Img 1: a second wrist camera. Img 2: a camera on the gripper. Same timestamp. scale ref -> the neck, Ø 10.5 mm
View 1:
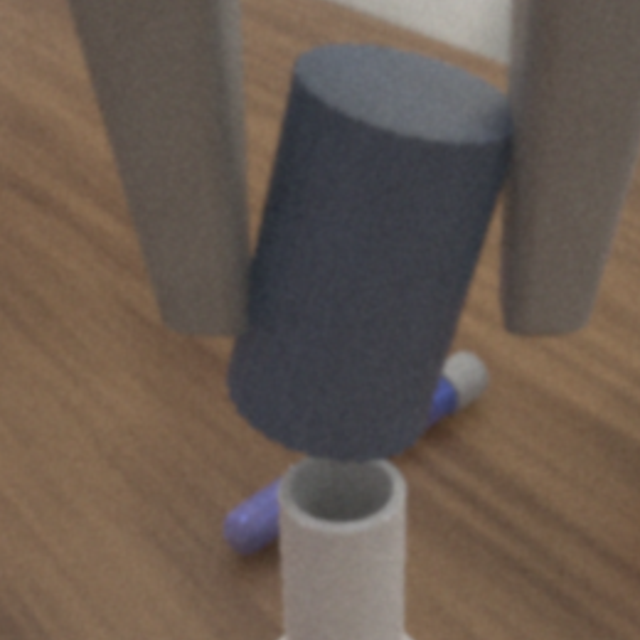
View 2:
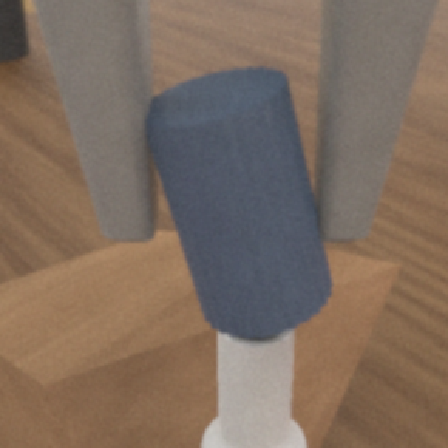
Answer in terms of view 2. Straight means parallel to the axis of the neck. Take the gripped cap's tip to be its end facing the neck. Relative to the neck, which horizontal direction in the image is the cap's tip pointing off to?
Right
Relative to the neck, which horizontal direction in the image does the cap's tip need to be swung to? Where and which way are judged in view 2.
Left
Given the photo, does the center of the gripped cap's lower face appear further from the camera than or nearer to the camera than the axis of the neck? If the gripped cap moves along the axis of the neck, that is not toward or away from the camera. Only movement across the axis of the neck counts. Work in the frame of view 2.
nearer
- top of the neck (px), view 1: (341, 487)
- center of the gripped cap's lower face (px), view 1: (327, 395)
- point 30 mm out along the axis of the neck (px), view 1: (336, 156)
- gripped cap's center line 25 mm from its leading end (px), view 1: (400, 123)
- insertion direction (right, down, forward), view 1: [0.00, 0.88, 0.47]
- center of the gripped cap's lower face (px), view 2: (266, 295)
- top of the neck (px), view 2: (256, 321)
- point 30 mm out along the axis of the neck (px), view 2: (259, 114)
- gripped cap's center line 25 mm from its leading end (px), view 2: (219, 116)
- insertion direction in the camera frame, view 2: [0.00, 0.90, 0.44]
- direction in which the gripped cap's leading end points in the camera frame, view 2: [0.23, 0.88, 0.42]
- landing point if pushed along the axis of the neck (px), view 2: (265, 338)
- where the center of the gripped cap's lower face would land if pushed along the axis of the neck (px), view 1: (328, 460)
